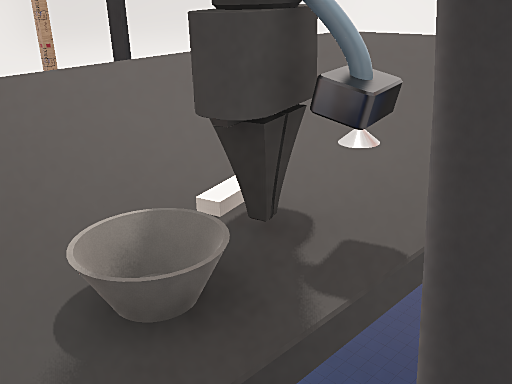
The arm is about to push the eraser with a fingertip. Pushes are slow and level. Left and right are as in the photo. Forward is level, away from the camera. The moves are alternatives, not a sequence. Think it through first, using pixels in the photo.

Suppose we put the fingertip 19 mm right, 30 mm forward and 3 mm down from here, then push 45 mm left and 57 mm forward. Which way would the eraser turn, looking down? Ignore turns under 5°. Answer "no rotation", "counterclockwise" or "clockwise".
Center of mass: [228, 194]
Path: [286, 203] to [233, 180]
Looking along the push, its line passes 25 mm right of the center of mass.
Pushing on the right turns it counterclockwise.
Answer: counterclockwise

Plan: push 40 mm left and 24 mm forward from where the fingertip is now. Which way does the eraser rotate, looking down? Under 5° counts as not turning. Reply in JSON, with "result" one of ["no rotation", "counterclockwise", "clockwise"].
Center of mass: [228, 194]
Path: [262, 216] to [212, 205]
Looking along the push, its line passes 28 mm left of the center of mass.
Pushing on the left turns it clockwise.
Answer: {"result": "clockwise"}

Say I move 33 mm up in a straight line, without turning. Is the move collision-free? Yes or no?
Path of the gripper's tip: [262, 216] to [261, 176]
Height above the table: 8 mm to 41 mm
Nothing is in the way.
Answer: Yes

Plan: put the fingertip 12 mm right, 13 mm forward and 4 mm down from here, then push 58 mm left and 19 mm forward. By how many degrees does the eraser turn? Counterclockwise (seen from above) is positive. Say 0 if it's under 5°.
Center of mass: [228, 194]
Path: [277, 213] to [205, 205]
Looking along the push, its line passes 22 mm left of the center of mass.
Pushing on the left turns it clockwise.
Answer: -40

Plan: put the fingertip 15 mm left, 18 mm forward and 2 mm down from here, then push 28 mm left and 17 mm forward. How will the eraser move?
Center of mass: [228, 194]
Path: [243, 210] to [209, 203]
Looking along the push, its line passes 21 mm left of the center of mass.
Pushing on the left turns it clockwise.
Answer: It slides, and turns clockwise by about 35° (seen from above).

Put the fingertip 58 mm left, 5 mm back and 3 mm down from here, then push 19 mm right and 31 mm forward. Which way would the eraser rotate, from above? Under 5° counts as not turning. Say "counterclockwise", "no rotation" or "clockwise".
Center of mass: [228, 194]
Path: [185, 224] to [213, 207]
Looking along the push, its line passes 3 mm right of the center of mass.
That leaves almost no lever to turn it.
Answer: no rotation

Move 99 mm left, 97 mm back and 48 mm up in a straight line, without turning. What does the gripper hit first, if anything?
Path of the gripper's tip: [262, 216] to [84, 214]
Height above the table: 8 mm to 56 mm
After 67 mm, a finger hits the bowl at [192, 210].
Answer: The bowl
